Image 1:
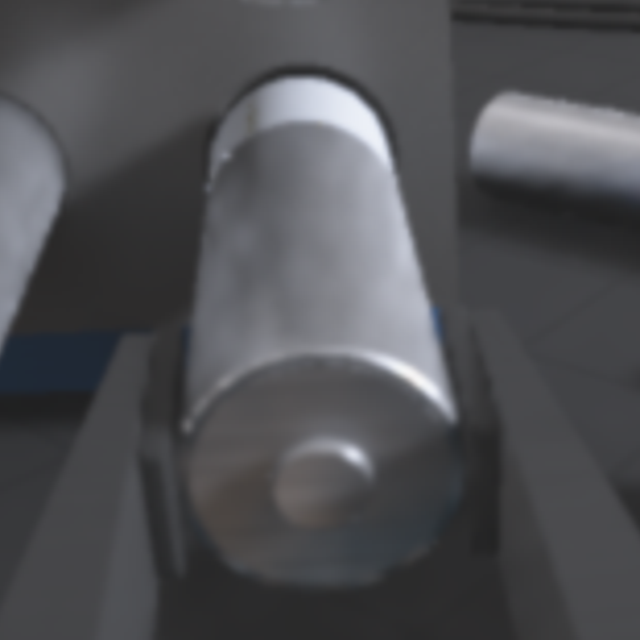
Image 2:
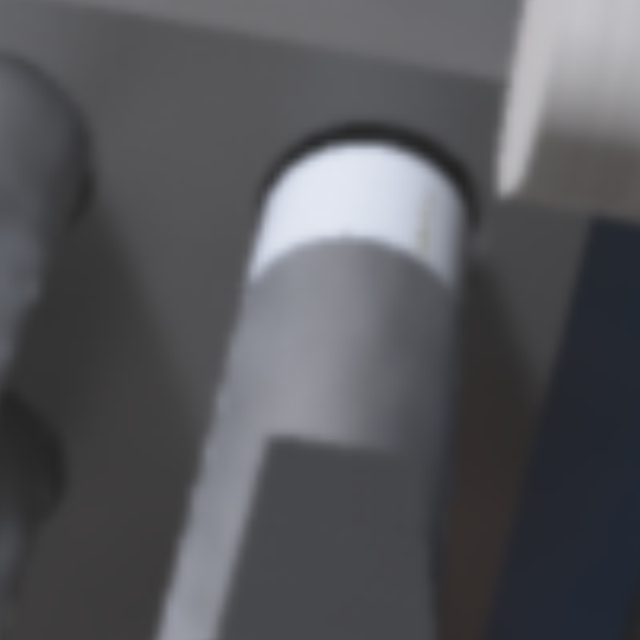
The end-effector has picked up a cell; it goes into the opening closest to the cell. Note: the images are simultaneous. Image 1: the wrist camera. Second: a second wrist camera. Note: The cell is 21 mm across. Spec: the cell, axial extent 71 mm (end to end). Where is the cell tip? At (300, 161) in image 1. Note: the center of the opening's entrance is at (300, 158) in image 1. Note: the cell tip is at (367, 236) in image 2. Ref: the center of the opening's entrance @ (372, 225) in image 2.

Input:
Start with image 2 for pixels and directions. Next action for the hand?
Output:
It's lined up and straight, so push it straight in.
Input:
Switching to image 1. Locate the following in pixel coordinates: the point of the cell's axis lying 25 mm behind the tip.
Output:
(305, 241)
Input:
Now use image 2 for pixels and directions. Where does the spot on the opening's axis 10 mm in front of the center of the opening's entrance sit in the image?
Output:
(363, 278)
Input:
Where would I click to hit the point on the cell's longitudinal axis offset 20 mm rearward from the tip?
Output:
(348, 348)
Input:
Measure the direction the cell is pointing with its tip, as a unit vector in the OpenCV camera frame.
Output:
[0.05, -0.48, 0.87]
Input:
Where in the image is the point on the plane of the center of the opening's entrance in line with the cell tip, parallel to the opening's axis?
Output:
(368, 226)
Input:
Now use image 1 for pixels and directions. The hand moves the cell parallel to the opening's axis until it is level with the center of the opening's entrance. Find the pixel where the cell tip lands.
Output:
(299, 156)
